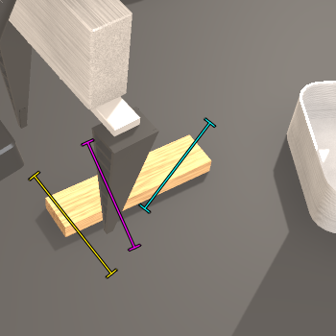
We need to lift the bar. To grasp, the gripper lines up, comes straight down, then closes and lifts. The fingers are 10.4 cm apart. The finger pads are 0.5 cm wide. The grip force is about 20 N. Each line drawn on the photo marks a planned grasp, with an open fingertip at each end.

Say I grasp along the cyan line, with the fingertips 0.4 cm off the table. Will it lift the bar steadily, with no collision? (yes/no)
no
